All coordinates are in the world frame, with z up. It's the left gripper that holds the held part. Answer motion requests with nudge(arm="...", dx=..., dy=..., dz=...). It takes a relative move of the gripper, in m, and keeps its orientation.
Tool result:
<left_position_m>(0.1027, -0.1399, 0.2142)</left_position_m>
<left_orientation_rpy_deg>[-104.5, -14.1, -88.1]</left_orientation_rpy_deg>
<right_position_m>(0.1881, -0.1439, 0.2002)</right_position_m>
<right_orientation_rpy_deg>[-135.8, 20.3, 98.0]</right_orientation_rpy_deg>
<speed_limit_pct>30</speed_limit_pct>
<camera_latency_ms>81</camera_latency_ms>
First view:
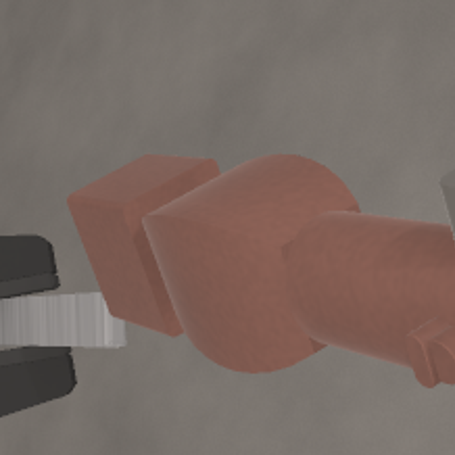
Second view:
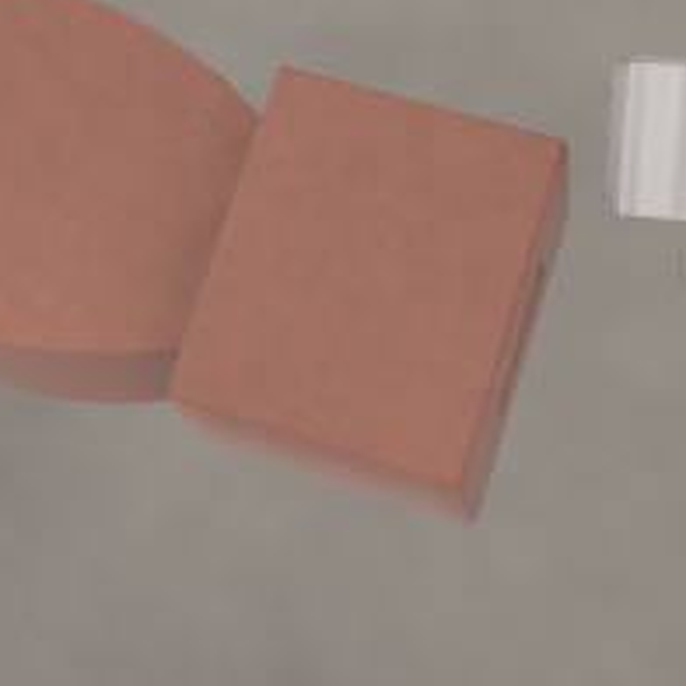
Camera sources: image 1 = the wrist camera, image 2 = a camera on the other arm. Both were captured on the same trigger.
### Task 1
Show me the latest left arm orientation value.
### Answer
[-104.5, -14.1, -88.1]

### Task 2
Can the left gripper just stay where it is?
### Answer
nudge(arm="left", dx=0.0000, dy=0.0000, dz=0.0000)
